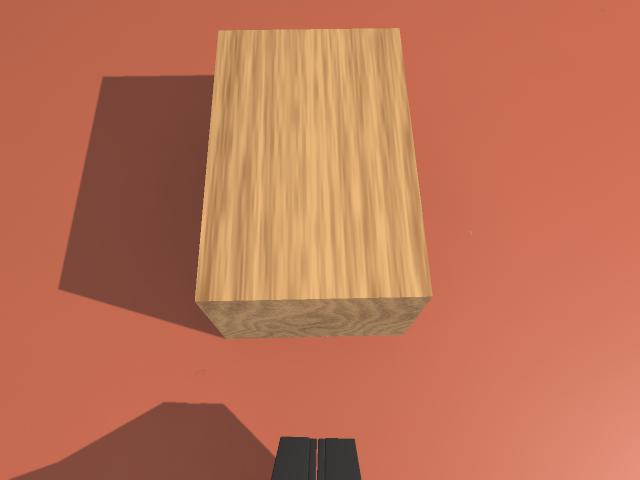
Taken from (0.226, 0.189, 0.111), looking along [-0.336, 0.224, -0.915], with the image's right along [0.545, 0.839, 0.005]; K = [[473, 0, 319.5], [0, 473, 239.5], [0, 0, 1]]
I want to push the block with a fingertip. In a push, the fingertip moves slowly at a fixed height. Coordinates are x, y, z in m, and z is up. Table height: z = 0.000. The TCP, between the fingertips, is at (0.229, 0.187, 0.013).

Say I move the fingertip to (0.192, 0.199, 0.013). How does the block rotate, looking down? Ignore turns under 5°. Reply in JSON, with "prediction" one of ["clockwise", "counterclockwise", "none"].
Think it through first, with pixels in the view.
The push goes from (316, 474) to (269, 280).
In the view, it goes mostly up.
The center of mass is at (312, 184).
The push's line passes left of the center of mass.
Pushing up, left of the center of mass, turns it clockwise.
Answer: {"prediction": "clockwise"}
